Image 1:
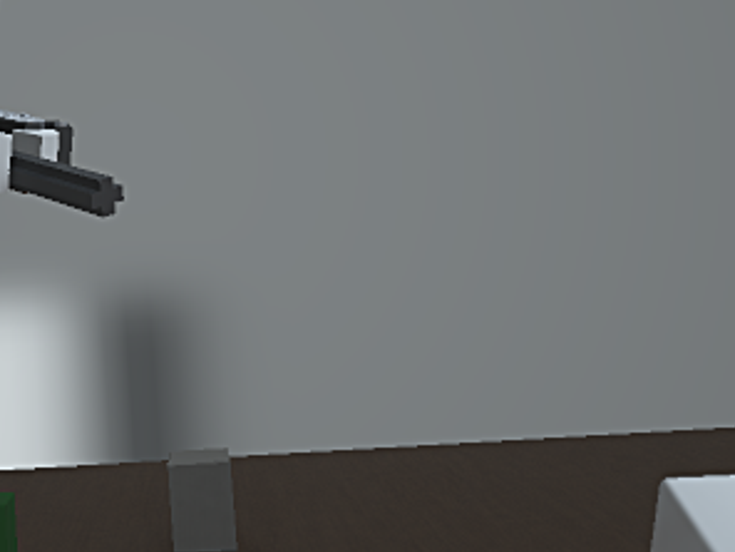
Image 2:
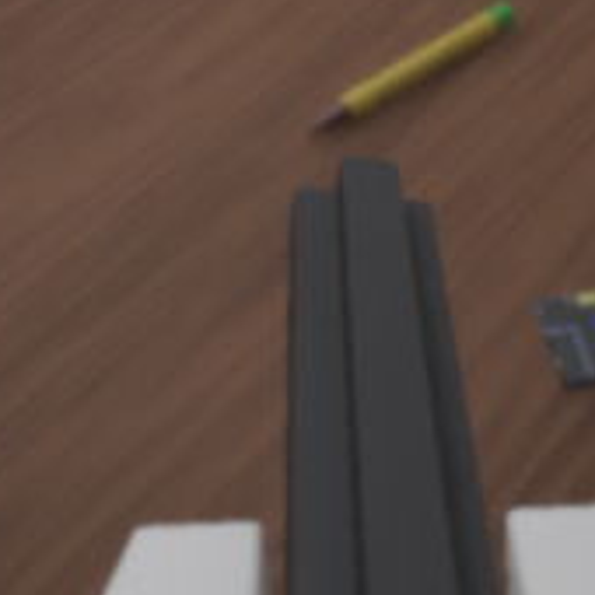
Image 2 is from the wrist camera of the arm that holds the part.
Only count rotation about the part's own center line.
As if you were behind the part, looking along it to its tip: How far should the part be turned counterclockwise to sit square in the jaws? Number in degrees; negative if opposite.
12
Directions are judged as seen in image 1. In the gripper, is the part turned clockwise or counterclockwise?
Counterclockwise
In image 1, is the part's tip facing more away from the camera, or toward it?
Toward
